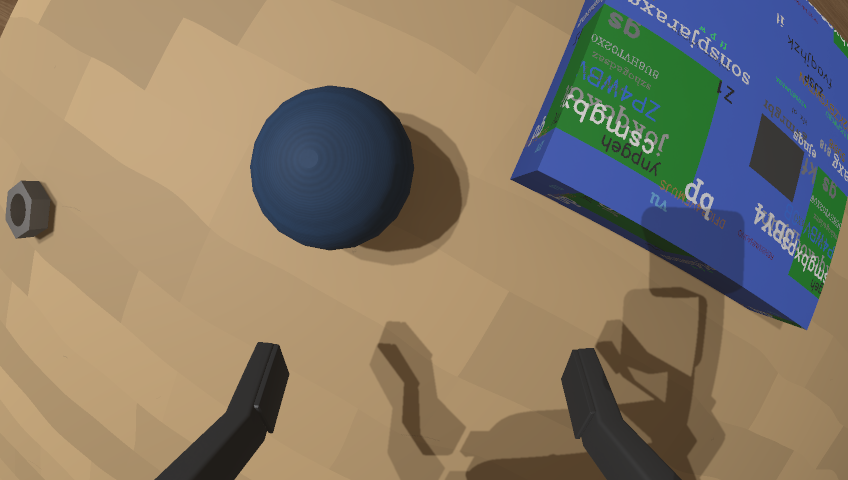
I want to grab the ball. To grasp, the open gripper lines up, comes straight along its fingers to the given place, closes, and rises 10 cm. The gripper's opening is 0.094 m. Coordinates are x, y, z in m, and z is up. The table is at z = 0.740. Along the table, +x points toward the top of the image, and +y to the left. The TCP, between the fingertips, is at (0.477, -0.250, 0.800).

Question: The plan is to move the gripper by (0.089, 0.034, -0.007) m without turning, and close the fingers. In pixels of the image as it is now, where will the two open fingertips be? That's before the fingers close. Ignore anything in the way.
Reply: (200, 103) and (464, 93)

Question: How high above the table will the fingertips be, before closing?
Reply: 0.053 m

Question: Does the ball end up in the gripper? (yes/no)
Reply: no
